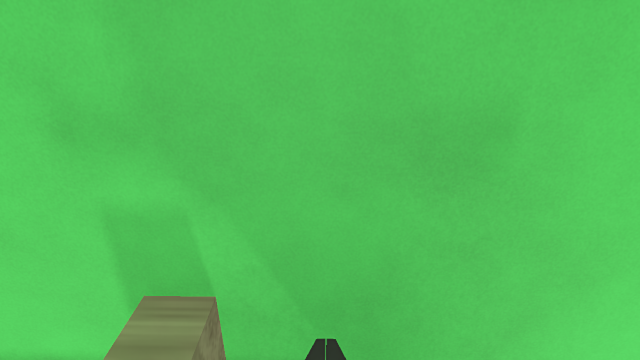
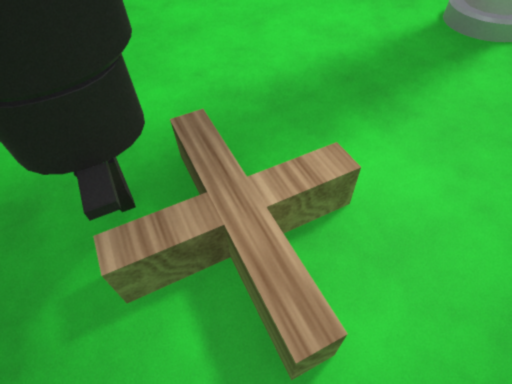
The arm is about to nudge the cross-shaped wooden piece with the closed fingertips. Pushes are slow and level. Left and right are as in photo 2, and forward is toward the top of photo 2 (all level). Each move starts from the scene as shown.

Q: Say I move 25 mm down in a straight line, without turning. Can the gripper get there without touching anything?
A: No.

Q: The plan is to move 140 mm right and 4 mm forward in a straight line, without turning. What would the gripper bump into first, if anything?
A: The cross-shaped wooden piece

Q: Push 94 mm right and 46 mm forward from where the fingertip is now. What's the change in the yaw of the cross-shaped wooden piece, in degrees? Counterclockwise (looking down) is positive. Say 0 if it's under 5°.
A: -42

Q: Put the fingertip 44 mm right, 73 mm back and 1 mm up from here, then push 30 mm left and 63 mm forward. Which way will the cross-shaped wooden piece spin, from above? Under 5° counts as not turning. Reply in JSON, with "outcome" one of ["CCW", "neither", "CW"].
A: {"outcome": "CW"}

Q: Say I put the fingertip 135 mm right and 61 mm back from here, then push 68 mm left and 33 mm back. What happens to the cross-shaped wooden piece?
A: It slides, and turns clockwise by about 30° (seen from above).
